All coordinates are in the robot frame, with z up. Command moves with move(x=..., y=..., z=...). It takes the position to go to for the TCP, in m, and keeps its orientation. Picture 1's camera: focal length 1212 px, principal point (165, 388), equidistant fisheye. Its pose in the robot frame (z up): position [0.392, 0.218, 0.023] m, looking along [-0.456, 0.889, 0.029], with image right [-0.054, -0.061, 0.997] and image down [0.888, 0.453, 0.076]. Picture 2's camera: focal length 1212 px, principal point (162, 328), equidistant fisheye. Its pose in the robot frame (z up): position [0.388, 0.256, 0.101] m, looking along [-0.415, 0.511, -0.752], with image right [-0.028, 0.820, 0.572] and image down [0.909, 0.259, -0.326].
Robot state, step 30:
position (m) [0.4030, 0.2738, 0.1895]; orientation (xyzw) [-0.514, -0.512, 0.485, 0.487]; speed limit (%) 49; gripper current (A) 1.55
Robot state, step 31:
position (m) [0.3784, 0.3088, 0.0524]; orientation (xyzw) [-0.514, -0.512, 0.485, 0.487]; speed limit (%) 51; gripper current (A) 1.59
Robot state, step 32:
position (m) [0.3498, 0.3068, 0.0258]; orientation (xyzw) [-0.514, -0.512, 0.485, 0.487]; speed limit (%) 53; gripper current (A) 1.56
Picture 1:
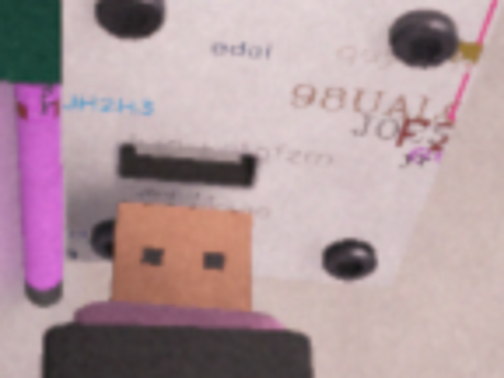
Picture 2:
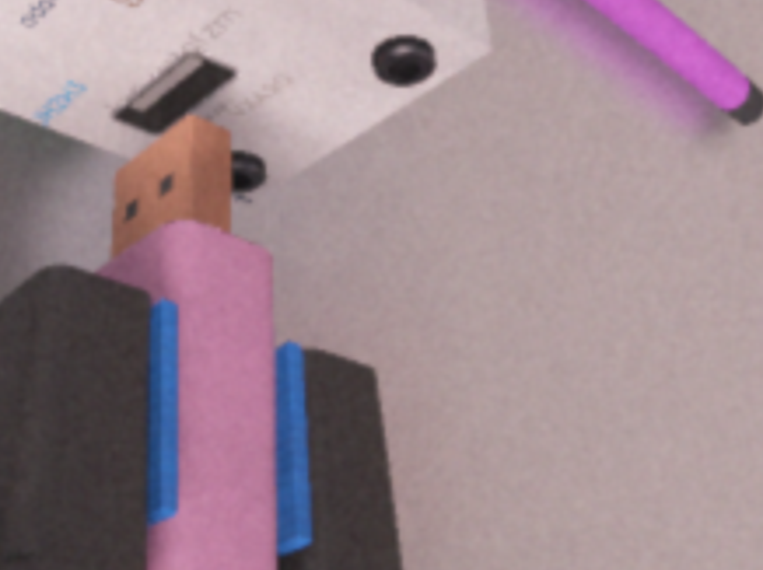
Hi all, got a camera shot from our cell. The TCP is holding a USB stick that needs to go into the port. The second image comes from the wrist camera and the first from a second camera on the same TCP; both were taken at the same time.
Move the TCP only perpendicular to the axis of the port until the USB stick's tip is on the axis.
move(x=0.3498, y=0.3068, z=0.0258)
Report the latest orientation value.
[-0.514, -0.512, 0.485, 0.487]
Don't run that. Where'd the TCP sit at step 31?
[0.3784, 0.3088, 0.0524]
